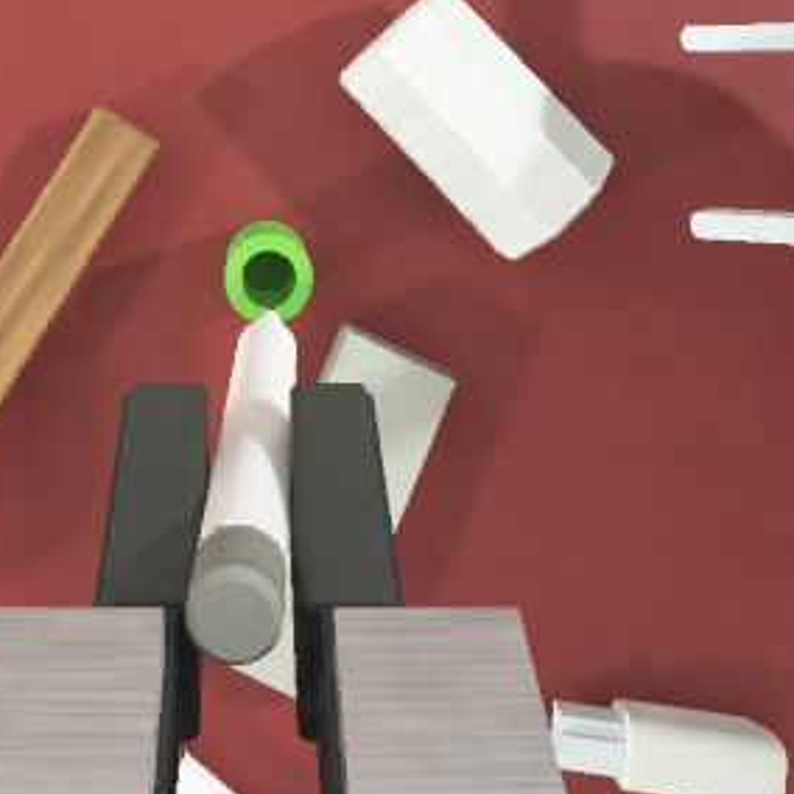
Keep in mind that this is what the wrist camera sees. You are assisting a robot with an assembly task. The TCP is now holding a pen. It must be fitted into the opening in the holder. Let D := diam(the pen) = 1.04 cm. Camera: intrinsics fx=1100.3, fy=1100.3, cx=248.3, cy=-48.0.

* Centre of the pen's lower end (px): (271, 309)
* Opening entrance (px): (268, 279)
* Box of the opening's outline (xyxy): [240, 250, 296, 307]
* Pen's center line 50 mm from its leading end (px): (259, 408)
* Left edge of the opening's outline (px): (240, 279)
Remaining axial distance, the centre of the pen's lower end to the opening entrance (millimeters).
Unclear from nearly end-on: probably 21 to 49 mm. A look from the side would settle it.
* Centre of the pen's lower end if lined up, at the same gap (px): (271, 307)
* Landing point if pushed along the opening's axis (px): (268, 280)
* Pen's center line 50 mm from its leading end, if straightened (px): (278, 368)
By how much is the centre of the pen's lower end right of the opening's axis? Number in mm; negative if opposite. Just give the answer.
0.0
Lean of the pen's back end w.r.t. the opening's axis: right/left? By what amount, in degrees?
Left, 3°
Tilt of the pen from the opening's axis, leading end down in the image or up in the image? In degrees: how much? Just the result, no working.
Up, 7°
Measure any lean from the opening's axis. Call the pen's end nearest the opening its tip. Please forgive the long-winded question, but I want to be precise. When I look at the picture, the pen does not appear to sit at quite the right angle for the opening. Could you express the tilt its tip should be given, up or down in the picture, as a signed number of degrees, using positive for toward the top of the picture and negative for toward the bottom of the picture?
-7°
